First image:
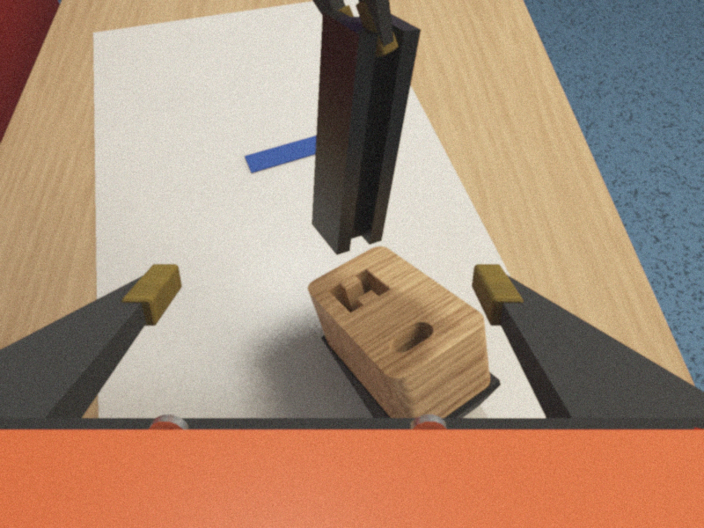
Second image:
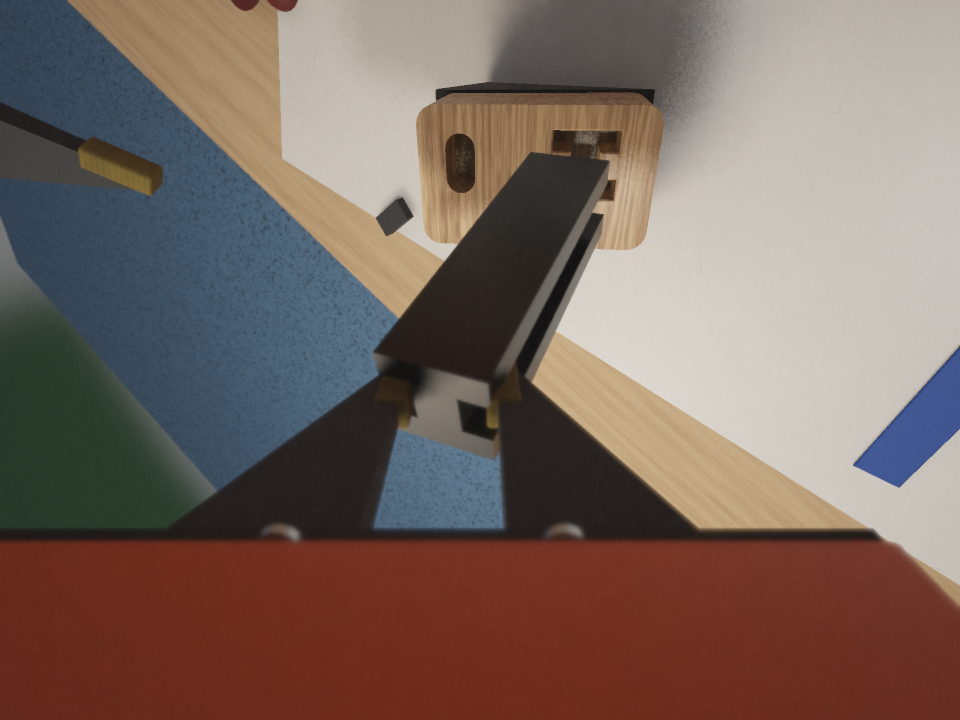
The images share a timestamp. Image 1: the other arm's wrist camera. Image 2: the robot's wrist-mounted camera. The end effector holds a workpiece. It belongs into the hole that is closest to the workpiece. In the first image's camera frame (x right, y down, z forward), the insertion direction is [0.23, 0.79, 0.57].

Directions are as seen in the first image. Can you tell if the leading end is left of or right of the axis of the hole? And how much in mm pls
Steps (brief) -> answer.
Leading end at (346, 232), hole at (358, 289)
Gap along the axis ≈ 45.4 mm
Pushed straight in, it lands at (364, 294)
Its miss has a component of 4.5 px right
Scale that way ≈ 1.65 px/mm
Offset = 4.5 / 1.65 = 2.7 mm
Answer: Right, 2.7 mm
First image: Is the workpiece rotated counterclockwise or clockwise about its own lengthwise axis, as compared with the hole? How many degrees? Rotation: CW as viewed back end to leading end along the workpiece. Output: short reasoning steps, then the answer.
Across its leading end, its midline runs from (323, 239) to (368, 226)
Matched to the hole, that would run from (323, 239) to (367, 226)
So it's rolled about 0°
Answer: 0 degrees
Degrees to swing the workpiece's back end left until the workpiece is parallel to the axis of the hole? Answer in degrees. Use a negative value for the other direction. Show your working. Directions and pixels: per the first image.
Leading end at (346, 232)
50 mm back along its center line: (355, 150)
If it were straight, that would be at (321, 147)
The difference has a component of 31.6 px right
At about 2.09 px/mm, that's 31.6 / 2.09 = 15.1 mm
Its back end leans asin(15.1 / 50) = 18° that way, so its leading end points left
Answer: 18
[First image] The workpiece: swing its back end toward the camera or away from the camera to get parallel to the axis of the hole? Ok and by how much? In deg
Away, 10 degrees
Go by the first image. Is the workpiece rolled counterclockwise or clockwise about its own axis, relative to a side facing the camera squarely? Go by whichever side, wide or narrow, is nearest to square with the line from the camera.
Counterclockwise
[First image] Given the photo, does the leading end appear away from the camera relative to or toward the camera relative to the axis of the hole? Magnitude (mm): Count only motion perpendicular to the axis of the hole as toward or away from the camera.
Toward, 6.7 mm
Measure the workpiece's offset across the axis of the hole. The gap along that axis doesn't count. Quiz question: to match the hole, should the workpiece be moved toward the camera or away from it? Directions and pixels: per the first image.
Away from it
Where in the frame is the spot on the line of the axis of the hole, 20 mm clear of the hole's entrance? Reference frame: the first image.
(350, 263)
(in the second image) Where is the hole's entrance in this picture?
(584, 166)
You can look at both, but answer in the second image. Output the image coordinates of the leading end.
(567, 194)
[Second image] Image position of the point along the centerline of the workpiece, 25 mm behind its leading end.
(545, 229)
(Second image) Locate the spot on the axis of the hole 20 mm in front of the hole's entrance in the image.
(585, 177)
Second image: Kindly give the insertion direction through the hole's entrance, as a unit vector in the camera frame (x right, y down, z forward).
[0.14, -0.54, 0.83]
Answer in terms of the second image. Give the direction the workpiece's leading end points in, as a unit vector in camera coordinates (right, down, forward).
[0.39, -0.67, 0.63]
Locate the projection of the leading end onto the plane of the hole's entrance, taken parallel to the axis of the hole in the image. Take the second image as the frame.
(567, 166)
